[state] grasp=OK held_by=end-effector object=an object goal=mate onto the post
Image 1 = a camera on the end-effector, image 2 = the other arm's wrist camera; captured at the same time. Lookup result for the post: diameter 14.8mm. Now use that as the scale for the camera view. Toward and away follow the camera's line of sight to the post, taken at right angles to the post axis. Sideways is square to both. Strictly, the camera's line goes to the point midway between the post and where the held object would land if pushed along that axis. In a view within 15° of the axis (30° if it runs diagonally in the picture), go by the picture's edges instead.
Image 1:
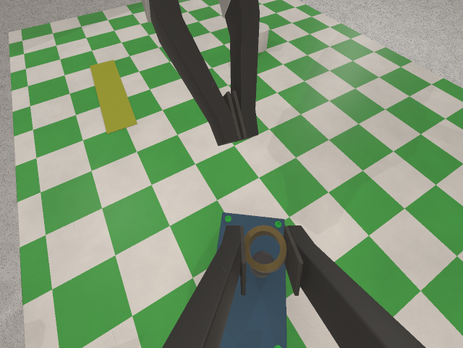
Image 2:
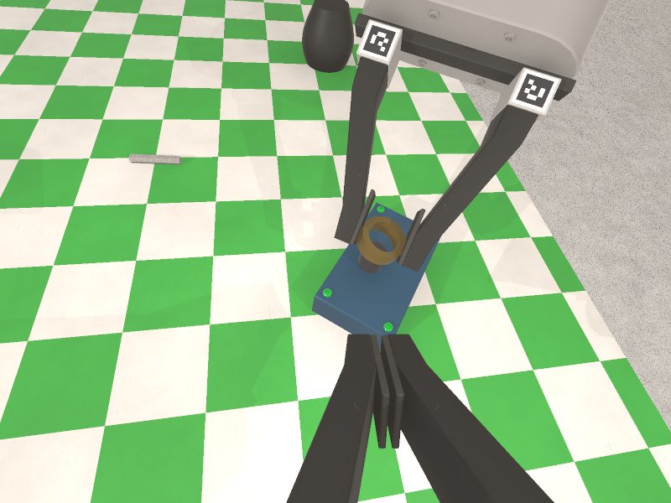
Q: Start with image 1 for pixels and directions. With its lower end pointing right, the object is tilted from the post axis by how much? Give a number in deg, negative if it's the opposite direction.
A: 12.5

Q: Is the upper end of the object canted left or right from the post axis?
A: Left

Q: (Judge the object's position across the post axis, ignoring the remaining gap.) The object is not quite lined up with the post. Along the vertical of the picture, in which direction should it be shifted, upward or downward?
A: Downward
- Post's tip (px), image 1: (263, 262)
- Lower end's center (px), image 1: (265, 250)
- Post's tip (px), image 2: (375, 249)
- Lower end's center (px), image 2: (377, 244)
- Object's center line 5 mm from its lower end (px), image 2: (381, 240)
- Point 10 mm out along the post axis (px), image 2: (379, 239)
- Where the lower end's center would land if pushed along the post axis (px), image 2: (372, 255)
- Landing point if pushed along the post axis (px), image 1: (262, 253)
